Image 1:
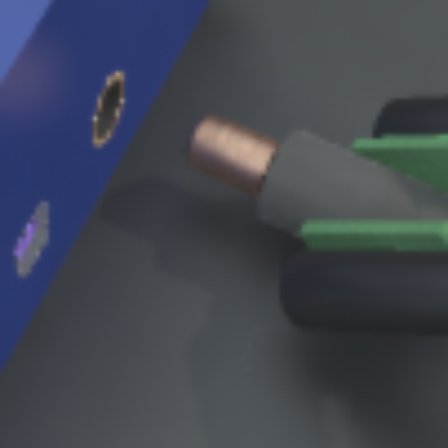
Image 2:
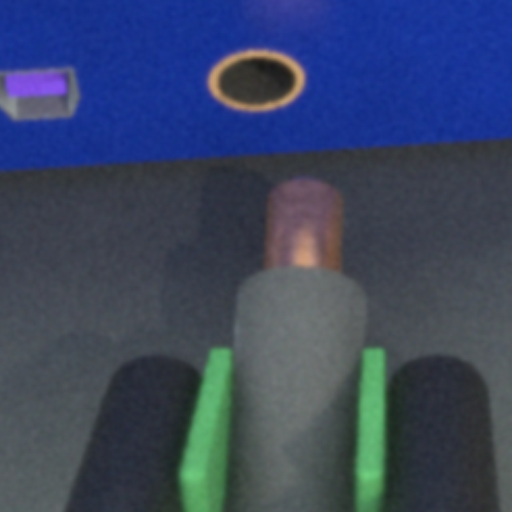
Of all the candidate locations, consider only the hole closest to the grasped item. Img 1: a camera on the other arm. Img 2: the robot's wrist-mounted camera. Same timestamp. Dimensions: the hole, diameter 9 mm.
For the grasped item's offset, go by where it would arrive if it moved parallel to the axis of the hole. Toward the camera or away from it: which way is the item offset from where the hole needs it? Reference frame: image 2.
Away
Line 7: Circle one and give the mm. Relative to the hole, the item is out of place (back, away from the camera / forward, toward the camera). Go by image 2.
Back, away from the camera, 6 mm
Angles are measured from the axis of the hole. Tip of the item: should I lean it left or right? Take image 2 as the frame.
Left.
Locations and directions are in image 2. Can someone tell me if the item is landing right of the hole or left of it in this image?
It's landing right of it.
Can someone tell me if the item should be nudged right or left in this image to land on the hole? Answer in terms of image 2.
It should be nudged left.
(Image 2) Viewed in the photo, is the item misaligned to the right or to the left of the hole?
Right
